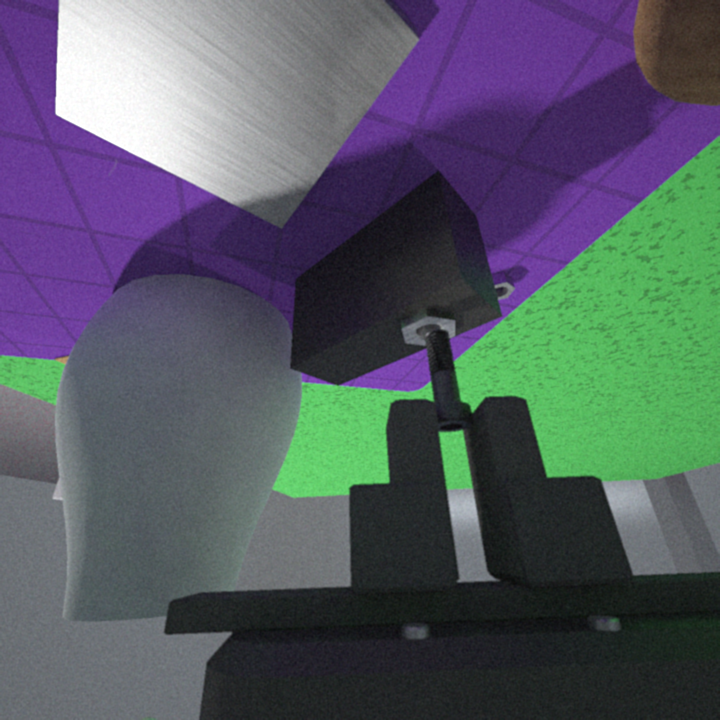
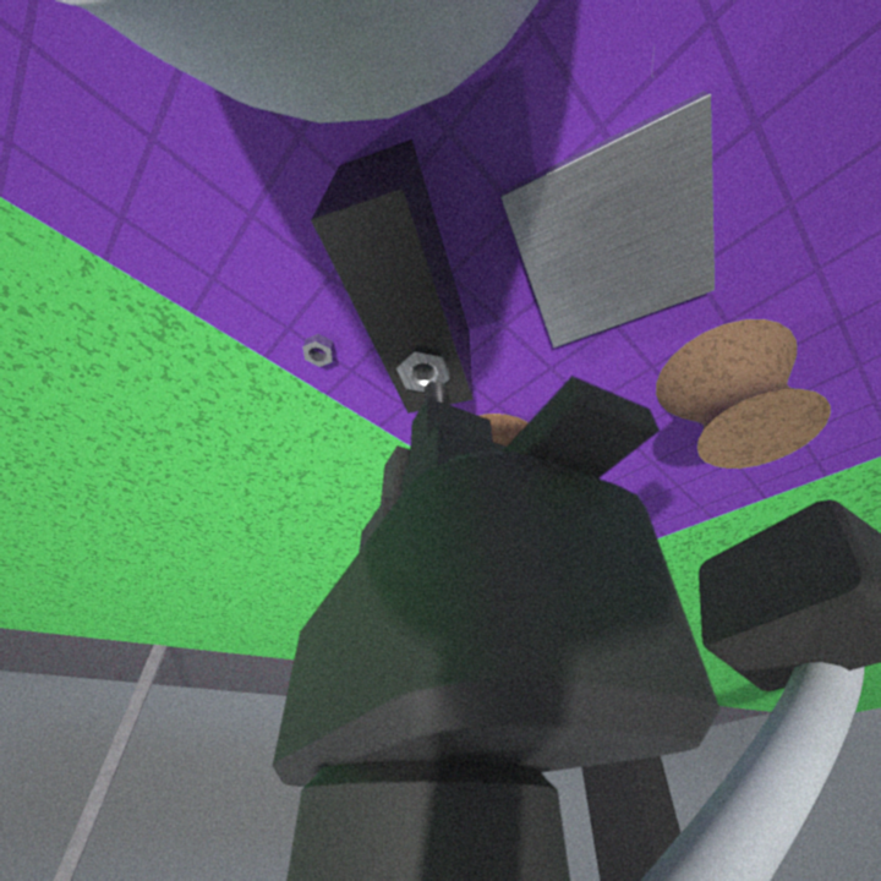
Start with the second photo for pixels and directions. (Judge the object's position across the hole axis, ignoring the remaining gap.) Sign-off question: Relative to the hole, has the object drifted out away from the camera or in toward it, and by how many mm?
Out away from the camera, 3.0 mm

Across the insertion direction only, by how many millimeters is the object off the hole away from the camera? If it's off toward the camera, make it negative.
+3.0 mm

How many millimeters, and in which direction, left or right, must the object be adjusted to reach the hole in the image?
4.4 mm, left

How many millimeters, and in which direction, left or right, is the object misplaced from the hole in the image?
4.4 mm, right

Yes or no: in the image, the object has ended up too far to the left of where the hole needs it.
No
